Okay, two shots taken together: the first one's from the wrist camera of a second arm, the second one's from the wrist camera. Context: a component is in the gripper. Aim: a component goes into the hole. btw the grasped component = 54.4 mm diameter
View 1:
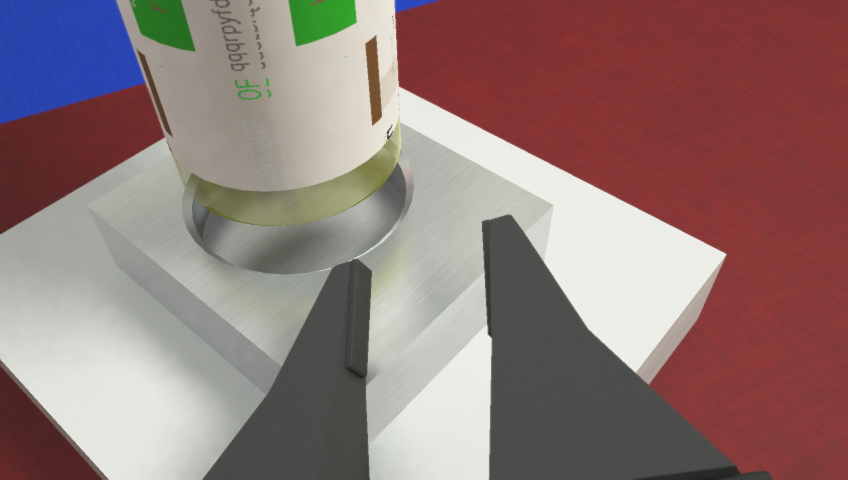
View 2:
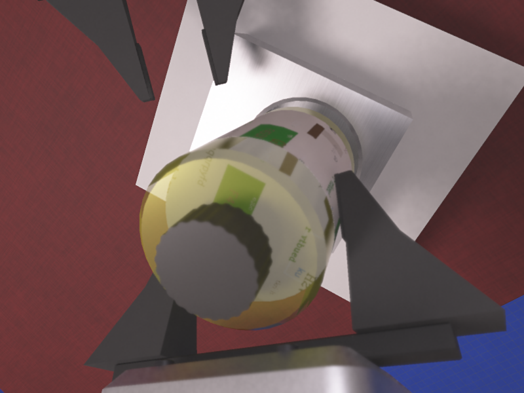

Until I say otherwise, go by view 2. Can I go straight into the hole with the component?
Yes. It's lined up and straight, so push it straight in.

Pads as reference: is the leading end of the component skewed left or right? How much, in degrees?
left, 0.1 degrees

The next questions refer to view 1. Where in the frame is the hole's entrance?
(299, 187)

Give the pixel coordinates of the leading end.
(291, 152)

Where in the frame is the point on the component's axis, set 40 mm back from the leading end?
(262, 4)

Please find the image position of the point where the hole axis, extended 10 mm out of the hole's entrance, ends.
(293, 157)

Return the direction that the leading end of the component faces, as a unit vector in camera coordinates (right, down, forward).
[0.01, 0.67, 0.74]

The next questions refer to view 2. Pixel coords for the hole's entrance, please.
(299, 159)

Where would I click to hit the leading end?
(294, 166)

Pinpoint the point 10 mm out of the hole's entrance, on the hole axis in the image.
(294, 165)

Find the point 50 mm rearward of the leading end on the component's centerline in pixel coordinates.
(261, 204)

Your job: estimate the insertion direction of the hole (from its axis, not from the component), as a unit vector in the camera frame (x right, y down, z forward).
[0.30, -0.34, 0.89]

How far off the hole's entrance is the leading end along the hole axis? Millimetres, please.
11.9 mm

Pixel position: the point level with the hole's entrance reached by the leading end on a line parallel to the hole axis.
(299, 159)

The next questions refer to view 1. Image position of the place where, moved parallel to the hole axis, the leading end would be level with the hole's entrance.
(298, 187)
